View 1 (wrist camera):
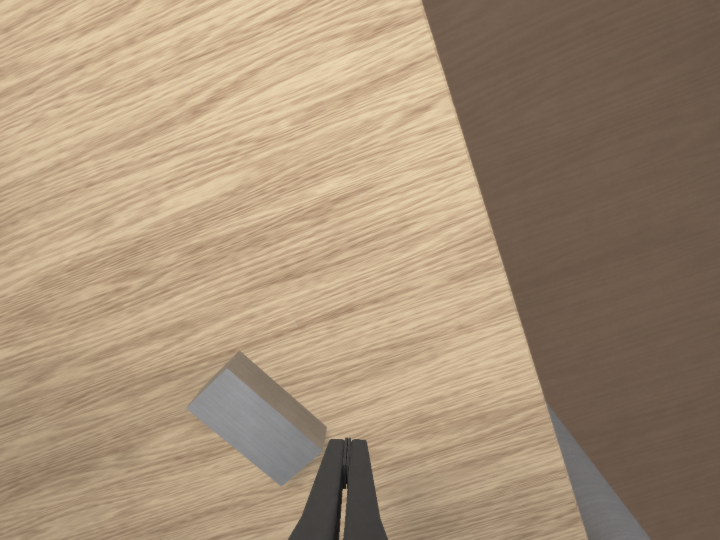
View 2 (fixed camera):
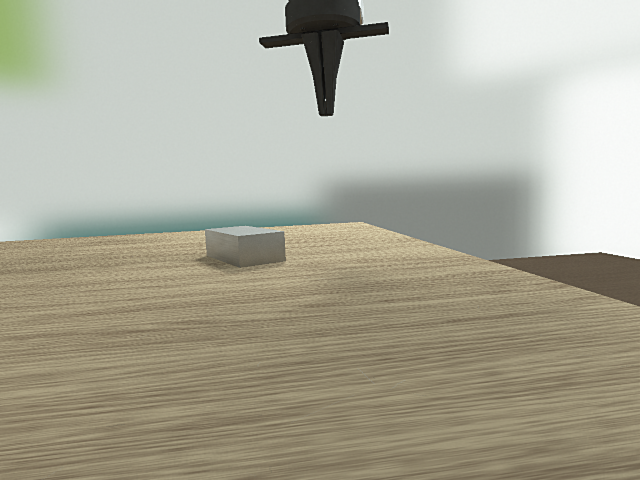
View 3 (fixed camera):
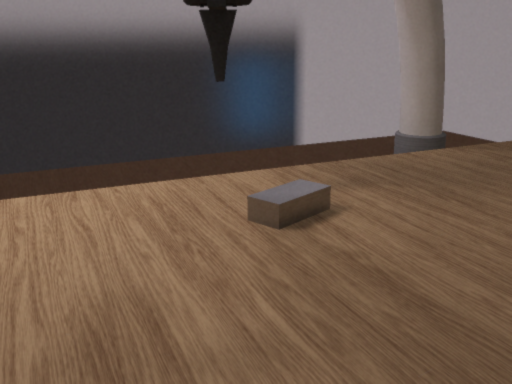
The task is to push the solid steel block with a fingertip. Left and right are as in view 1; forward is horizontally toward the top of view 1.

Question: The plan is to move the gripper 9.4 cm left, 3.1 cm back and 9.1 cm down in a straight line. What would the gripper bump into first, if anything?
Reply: Nothing
